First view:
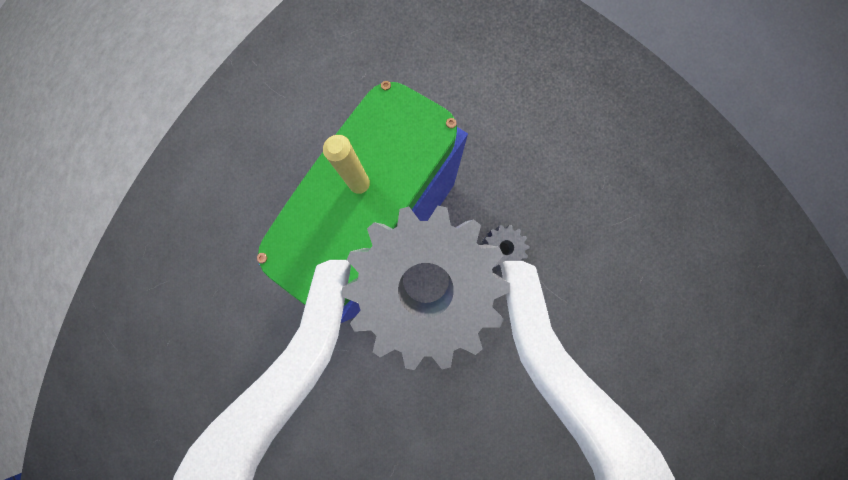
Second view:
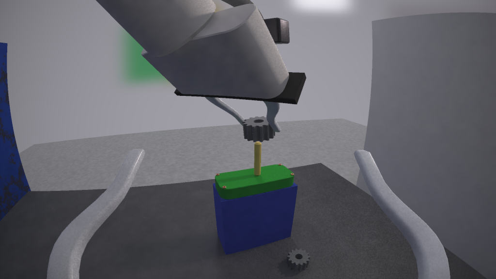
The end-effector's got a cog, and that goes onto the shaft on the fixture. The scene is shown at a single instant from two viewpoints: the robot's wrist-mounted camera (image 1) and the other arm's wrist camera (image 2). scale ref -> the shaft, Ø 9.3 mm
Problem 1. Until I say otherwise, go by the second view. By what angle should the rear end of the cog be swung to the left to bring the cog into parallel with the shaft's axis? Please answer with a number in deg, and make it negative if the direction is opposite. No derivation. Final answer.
-4

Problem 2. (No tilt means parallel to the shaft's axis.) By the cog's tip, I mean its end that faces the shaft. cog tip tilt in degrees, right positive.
4

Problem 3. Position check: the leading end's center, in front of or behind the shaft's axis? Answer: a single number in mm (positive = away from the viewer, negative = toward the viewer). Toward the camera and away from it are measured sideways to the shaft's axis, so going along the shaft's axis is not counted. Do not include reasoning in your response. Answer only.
-51.9

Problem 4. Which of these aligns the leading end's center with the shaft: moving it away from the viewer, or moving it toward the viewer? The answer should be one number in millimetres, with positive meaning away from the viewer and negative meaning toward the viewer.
51.9

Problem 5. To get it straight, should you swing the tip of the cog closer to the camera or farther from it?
closer

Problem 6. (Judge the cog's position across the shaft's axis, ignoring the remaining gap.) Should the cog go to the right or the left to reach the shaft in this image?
The left

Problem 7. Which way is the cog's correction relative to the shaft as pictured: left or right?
Left
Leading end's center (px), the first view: (426, 280)
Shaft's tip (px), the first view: (335, 145)
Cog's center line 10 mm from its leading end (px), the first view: (425, 286)
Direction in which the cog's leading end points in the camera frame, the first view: [0.01, -0.02, 1.00]
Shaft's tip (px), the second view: (257, 142)
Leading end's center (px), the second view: (259, 135)
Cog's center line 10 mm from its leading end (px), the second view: (258, 126)
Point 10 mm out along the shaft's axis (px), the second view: (258, 134)
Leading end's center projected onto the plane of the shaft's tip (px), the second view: (259, 156)
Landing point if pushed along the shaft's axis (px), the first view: (426, 281)

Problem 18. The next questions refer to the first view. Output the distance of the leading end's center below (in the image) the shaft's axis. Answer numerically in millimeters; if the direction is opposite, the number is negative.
43.0
